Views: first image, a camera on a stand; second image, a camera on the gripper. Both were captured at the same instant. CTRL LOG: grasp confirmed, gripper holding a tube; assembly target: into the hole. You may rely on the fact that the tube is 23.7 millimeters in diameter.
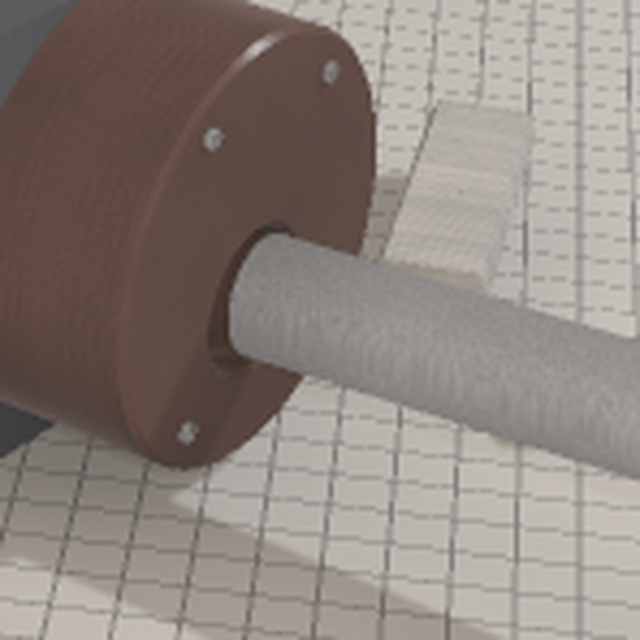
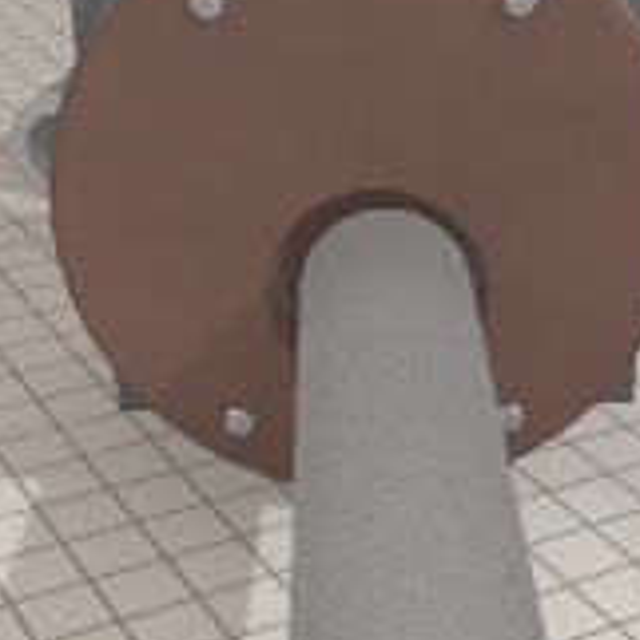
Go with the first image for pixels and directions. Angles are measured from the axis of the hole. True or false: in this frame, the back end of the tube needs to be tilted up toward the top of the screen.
False
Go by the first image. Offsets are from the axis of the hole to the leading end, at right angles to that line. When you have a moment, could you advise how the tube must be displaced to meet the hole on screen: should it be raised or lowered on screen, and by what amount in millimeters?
Lowered, 1.6 mm
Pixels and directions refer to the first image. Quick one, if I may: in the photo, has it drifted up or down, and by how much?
Up, 1.6 mm
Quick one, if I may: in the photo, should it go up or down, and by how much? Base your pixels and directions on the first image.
Down, 1.6 mm
